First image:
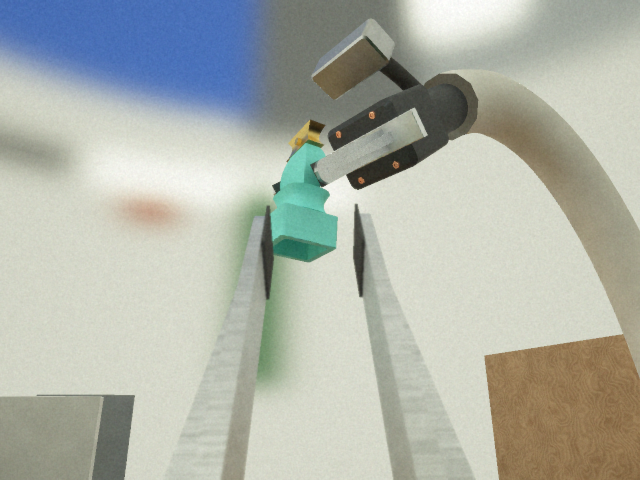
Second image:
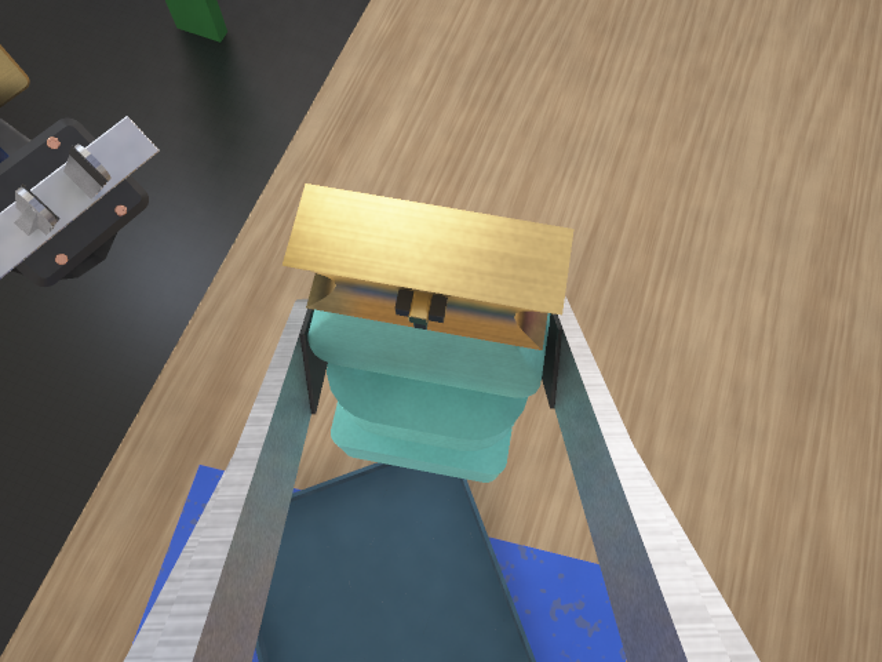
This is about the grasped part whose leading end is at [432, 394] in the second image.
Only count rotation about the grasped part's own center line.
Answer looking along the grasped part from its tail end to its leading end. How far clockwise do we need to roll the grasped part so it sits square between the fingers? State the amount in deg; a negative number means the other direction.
-12.1
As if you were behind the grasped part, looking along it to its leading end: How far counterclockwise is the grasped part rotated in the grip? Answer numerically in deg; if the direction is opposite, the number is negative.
-12.1
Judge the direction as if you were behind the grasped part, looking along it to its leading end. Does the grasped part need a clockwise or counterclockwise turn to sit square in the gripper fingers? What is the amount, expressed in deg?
12.1° counterclockwise
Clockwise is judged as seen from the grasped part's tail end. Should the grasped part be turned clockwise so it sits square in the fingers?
No
